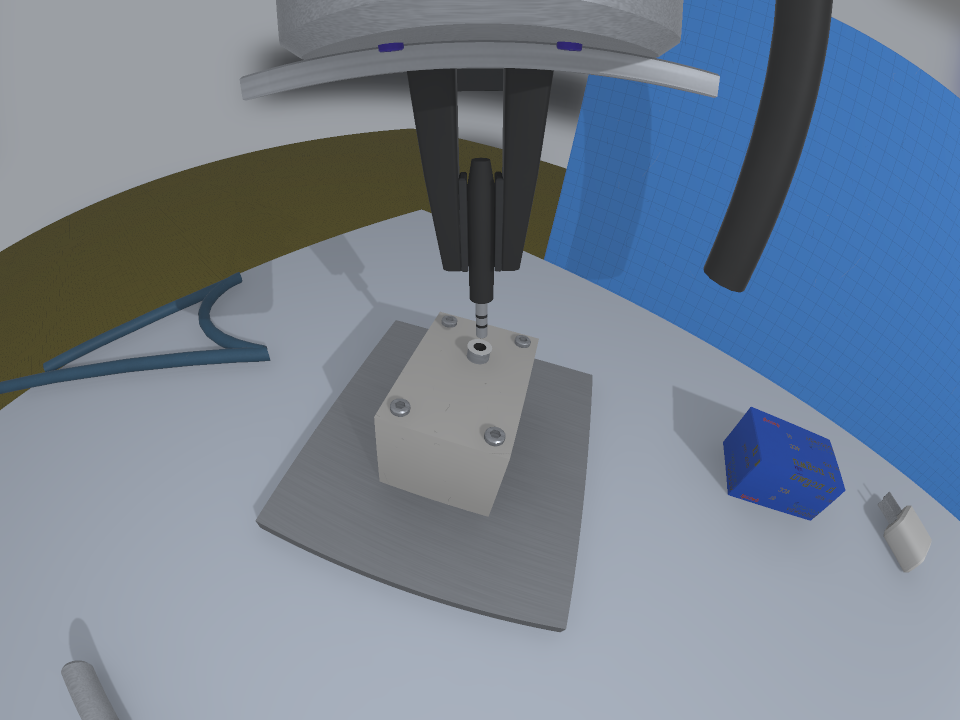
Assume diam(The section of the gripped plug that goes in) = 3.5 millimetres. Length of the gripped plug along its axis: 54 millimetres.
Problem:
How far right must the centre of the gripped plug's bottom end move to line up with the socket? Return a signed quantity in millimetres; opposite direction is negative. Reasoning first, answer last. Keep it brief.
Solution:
Tip at [481, 336], socket at [479, 346]
Gap along the axis ≈ 7.0 mm
Pushed straight in, it lands at [478, 353]
Its miss has a component of 0.2 px left
Scale that way ≈ 3.12 px/mm
Offset = 0.2 / 3.12 = 0.1 mm
=> 0.1
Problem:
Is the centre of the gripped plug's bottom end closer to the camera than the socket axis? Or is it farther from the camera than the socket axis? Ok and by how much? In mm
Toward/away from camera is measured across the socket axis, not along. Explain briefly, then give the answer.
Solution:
Tip at [481, 336], socket at [479, 346]
Gap along the axis ≈ 7.0 mm
Pushed straight in, it lands at [478, 353]
Its miss has a component of 6.7 px closer to the camera
Scale that way ≈ 1.94 px/mm
Offset = 6.7 / 1.94 = 3.5 mm
=> Closer, 3.5 mm
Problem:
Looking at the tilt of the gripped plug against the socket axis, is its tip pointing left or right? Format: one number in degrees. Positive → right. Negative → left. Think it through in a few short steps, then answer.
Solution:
Tip at [481, 336]
50 mm back along its center line: [480, 173]
If it were straight, that would be at [512, 175]
The difference has a component of 31.2 px left
At about 4.14 px/mm, that's 31.2 / 4.14 = 7.5 mm
Its upper end leans asin(7.5 / 50) = 9° that way, so its tip points right
=> 9
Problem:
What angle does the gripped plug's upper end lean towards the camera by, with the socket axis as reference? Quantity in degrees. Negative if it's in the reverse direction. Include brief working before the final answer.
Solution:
If it were straight, the gripped plug would be seen about 54° from end-on
It's seen about 52° from end-on
Its upper end leans 54 - 52 = 2° closer to the camera, so its tip points farther from the camera
=> 2
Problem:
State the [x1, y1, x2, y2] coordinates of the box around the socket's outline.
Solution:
[473, 342, 486, 351]
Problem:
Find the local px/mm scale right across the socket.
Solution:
3.1
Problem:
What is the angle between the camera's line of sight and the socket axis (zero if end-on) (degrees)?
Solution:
52°
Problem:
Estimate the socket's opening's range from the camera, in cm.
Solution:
12.8 cm
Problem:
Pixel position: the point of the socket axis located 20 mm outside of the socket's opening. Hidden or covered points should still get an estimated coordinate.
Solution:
[489, 294]
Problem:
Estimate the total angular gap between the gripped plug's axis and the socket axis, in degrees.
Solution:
9°
